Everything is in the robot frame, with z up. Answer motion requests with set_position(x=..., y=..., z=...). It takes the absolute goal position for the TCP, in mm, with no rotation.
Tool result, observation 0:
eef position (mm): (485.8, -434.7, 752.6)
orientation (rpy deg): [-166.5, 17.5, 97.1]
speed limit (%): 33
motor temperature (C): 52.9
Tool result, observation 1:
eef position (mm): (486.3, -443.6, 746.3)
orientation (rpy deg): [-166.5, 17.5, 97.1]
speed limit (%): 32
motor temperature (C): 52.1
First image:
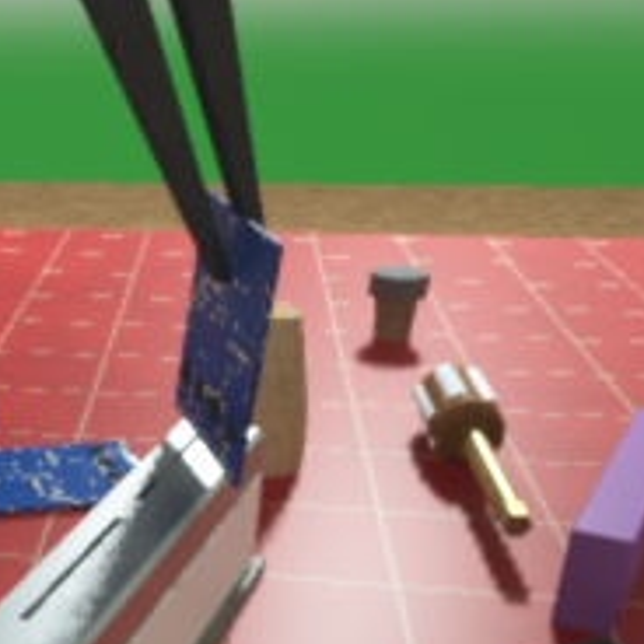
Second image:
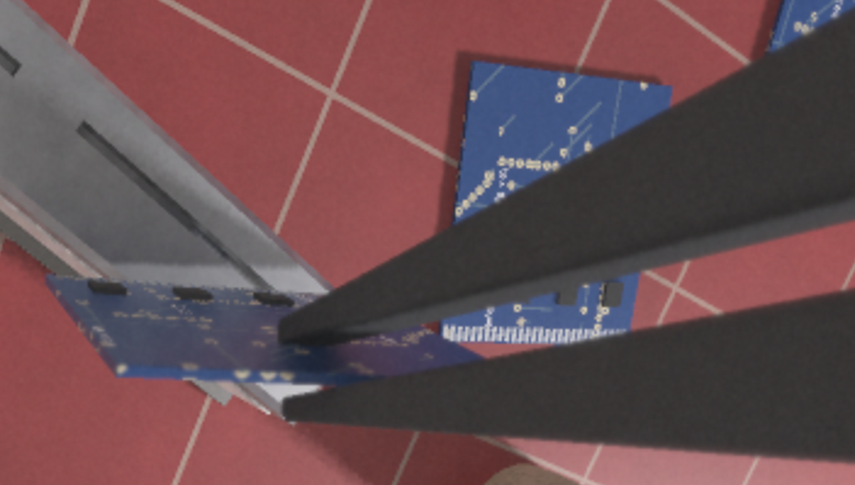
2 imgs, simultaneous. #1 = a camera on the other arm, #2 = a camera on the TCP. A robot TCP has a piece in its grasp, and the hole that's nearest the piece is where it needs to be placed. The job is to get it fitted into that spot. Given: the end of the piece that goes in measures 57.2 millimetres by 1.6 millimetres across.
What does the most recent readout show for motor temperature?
52.1 C
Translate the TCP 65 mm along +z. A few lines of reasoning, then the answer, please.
Now at (486.3, -443.6, 746.3)
Move by (0.0, 0.0, 65.0)
x: 486.3 + 0.0 = 486.3
y: -443.6 + 0.0 = -443.6
z: 746.3 + 65.0 = 811.3
Answer: set_position(x=486.3, y=-443.6, z=811.3)
